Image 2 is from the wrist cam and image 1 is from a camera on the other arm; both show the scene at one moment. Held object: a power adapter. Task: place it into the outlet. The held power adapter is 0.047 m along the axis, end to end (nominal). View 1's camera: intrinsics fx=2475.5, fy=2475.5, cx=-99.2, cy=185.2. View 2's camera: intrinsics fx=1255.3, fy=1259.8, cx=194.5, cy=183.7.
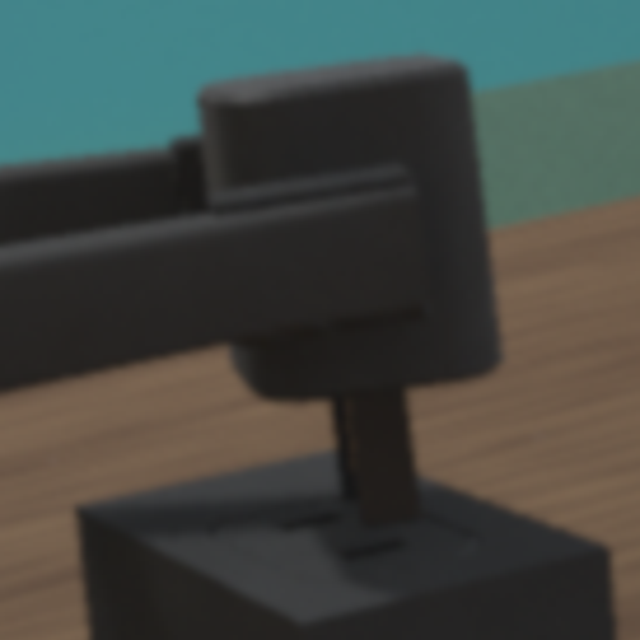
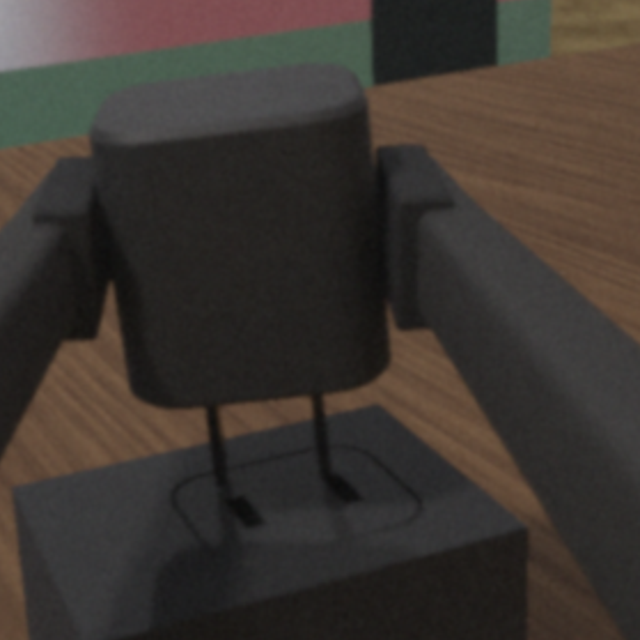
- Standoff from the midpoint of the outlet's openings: 0.2 cm
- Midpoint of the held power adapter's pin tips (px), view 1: (381, 510)
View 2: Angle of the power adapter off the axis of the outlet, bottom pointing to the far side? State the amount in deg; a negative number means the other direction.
+2
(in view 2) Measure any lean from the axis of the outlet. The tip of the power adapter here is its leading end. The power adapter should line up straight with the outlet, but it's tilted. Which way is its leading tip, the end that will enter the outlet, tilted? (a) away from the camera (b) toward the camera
a
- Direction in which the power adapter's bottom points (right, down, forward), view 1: [0.14, 0.99, 0.08]
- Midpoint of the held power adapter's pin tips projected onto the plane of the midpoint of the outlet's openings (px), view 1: (382, 524)
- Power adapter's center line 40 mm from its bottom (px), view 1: (335, 142)
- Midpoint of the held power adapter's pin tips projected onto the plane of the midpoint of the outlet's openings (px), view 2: (273, 480)
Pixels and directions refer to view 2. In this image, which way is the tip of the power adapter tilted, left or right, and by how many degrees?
Right, 4 degrees
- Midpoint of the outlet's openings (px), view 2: (294, 499)
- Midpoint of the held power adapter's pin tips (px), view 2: (272, 468)
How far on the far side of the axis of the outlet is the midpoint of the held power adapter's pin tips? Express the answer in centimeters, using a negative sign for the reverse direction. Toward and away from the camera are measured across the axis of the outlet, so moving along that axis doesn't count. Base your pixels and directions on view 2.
+0.5
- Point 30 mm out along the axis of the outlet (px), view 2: (283, 262)
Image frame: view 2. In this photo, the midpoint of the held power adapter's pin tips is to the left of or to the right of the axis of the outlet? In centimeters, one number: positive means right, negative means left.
-0.2
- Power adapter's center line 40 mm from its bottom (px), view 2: (234, 158)
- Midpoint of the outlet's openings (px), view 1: (340, 536)
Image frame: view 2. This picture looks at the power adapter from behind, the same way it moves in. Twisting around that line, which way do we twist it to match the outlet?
Counterclockwise.
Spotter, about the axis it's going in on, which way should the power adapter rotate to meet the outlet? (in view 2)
Counterclockwise
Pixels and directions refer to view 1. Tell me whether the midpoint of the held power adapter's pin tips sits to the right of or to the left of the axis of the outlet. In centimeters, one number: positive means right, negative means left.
+0.4
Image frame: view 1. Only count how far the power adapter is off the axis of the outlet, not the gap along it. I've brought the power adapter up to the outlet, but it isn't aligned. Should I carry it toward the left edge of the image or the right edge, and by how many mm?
The left edge, 4 mm
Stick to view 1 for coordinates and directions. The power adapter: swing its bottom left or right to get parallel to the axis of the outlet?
Left
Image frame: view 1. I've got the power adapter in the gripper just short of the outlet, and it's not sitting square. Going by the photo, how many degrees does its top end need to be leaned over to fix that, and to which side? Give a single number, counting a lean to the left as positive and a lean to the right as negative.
-2°
